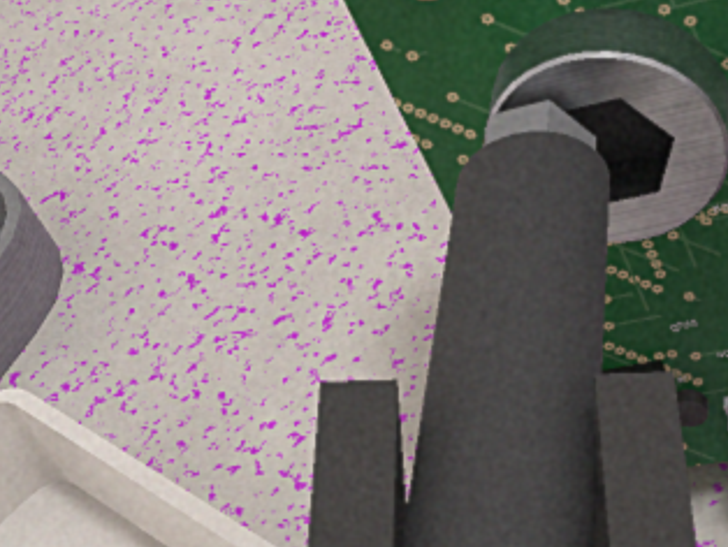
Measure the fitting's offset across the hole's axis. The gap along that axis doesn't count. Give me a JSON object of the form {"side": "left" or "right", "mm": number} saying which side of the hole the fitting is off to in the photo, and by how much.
{"side": "left", "mm": 6.6}
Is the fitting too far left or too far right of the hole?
left
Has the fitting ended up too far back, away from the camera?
No
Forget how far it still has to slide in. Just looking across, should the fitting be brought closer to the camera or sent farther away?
farther away
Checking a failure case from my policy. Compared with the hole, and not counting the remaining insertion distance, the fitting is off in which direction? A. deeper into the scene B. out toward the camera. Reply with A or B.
B
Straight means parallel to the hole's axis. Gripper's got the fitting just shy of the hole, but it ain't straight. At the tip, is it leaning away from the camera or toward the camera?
Away
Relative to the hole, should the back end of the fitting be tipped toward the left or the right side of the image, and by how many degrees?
Toward the left side, 1.8 degrees
